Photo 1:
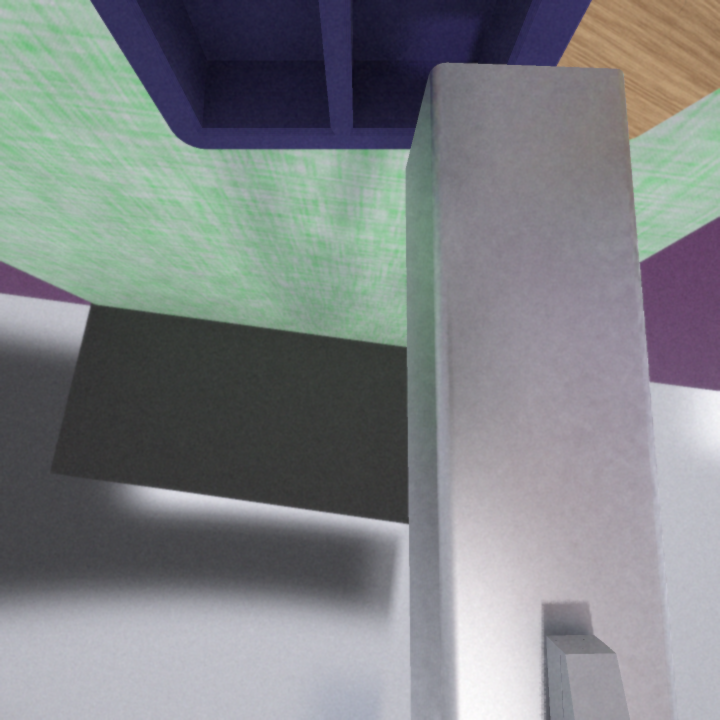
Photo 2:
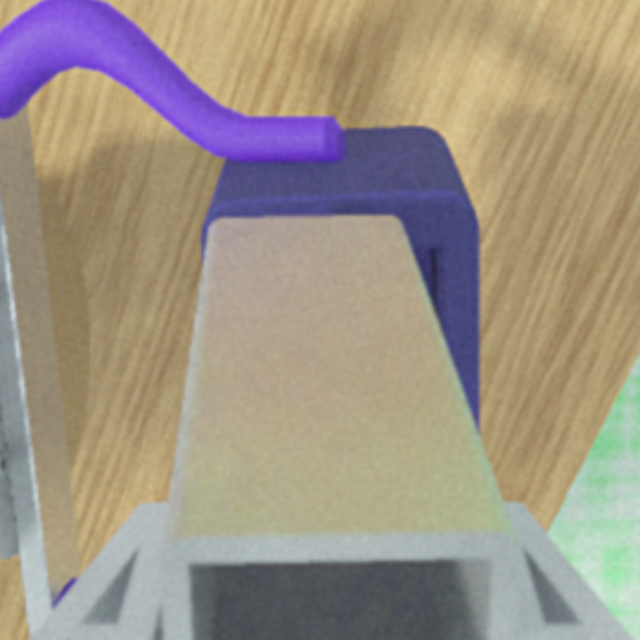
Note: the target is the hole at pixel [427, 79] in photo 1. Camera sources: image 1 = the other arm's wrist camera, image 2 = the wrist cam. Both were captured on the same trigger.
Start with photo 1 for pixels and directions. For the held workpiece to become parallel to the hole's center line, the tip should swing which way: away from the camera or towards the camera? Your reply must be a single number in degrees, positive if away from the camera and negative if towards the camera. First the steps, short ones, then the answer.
Tip at x=496, y=132
50 mm back along its center line: x=507, y=405
If it were straight, that would be at x=513, y=405
The difference has a component of 1.1 px away from the camera
At about 0.61 px/mm, that's 1.1 / 0.61 = 1.8 mm
Its rear end leans asin(1.8 / 50) = 2° that way, so its tip points towards the camera
So: 2
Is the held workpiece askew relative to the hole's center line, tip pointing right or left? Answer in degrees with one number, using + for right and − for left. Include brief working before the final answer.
Tip at x=496, y=132
50 mm back along its center line: x=507, y=405
If it were straight, that would be at x=513, y=405
The difference has a component of 4.7 px left
At about 6.36 px/mm, that's 4.7 / 6.36 = 0.7 mm
Its rear end leans asin(0.7 / 50) = 1° that way, so its tip points right
So: 1
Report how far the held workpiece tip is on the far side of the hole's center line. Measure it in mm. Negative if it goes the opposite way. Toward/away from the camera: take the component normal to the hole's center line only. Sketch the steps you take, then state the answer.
Photo 1: tip at x=496, y=132, hole at x=427, y=79
Photo 2: tip at x=306, y=310, hole at x=347, y=341
Let g be the gap along the axis, d the offset away from photo 1's camera, and s the offset to the right in photo 1
s ≈ 12.4 mm
In photo 1 it looks 9.7 mm out along the axis: 0.73 g + 0.68 d - 0.05 s = 9.7
In photo 2 it looks -6.2 mm across the axis (right is positive): 0.97 d - 0.26 s = -6.2
Solving: g = 17.0 mm, d = -3.1 mm
So: -3.1
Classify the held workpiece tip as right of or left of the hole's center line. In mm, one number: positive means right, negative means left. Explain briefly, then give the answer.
Tip at x=496, y=132, hole at x=427, y=79
Gap along the axis ≈ 17.0 mm
Pushed straight in, it lands at x=491, y=52
Its miss has a component of 65.8 px right
Scale that way ≈ 5.3 px/mm
Offset = 65.8 / 5.3 = 12.4 mm
So: 12.4
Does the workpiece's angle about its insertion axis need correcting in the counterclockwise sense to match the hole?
Yes.
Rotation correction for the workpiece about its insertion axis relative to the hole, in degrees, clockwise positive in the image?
-2
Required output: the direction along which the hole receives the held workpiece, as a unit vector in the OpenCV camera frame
[0.00, -0.99, 0.17]
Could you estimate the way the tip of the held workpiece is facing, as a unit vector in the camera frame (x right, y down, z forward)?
[0.00, -0.99, 0.13]
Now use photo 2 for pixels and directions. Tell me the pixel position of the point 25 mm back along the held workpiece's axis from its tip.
x=311, y=363
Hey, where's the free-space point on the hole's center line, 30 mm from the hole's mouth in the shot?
x=349, y=404
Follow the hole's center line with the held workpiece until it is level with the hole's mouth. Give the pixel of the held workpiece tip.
x=307, y=279
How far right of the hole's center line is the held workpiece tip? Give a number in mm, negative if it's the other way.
-6.7
